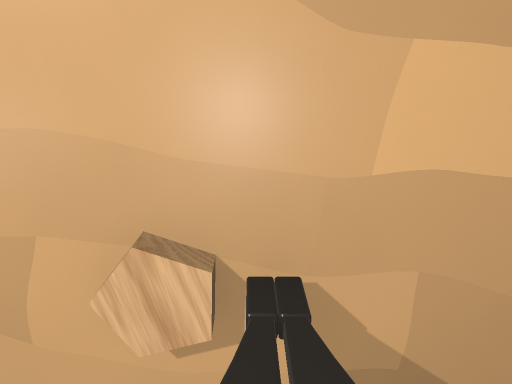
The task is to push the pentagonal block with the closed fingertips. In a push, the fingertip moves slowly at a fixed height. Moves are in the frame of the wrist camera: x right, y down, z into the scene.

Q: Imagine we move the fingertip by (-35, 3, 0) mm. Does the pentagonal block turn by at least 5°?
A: No

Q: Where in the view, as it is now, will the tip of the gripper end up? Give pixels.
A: (177, 296)
